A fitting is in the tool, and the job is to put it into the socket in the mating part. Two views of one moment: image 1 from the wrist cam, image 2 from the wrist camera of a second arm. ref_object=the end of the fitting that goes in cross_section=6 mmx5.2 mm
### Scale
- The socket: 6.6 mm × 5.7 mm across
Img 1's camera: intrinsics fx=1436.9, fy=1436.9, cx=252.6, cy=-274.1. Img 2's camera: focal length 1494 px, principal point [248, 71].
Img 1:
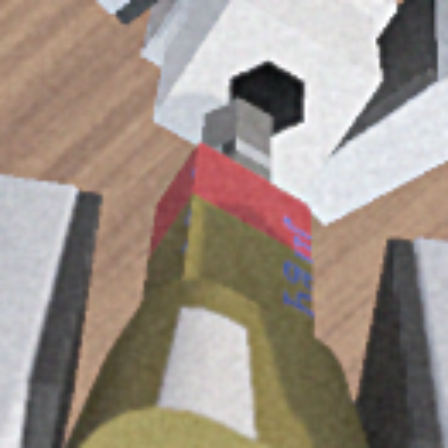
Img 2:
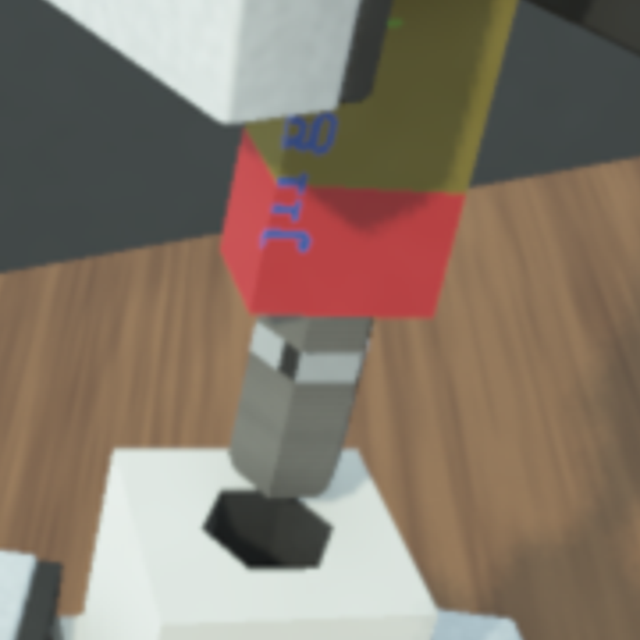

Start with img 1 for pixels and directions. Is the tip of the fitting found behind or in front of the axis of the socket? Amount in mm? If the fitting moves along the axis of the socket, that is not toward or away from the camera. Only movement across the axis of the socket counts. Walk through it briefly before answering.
Img 1: tip at [237, 127], socket at [266, 100]
Img 2: tip at [281, 469], socket at [268, 527]
Let g be the gap along the axis, d the offset away from img 1's camera, and s the offset to the right in img 1
s ≈ -2.1 mm
In img 1 it looks 2.1 mm out along the axis: 0.46 g + 0.89 d + 0.02 s = 2.1
In img 2 it looks 2.9 mm out along the axis: 0.79 g + 0.37 d - 0.49 s = 2.9
Solving: g = 1.6 mm, d = 1.6 mm
Final answer: behind, 1.6 mm
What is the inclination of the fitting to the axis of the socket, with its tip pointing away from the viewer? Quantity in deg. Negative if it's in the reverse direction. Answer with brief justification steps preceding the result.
Tip at [237, 127]
30 mm back along its center line: [221, 392]
If it were straight, that would be at [220, 391]
The difference has a component of 0.2 px away from the viewer
At about 15.45 px/mm, that's 0.2 / 15.45 = 0.0 mm
Its tail end leans asin(0.0 / 30) = 0° that way
Final answer: 0
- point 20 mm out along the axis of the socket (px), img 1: [262, 249]
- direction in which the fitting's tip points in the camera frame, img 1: [0.02, -0.22, 0.97]
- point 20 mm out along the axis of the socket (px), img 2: [353, 161]
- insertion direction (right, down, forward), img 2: [-0.18, 0.92, 0.36]
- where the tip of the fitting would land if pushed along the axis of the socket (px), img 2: [275, 495]
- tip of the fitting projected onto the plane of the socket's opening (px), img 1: [238, 117]
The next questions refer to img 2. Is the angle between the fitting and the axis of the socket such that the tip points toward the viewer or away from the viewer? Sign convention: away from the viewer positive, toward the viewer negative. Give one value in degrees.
0
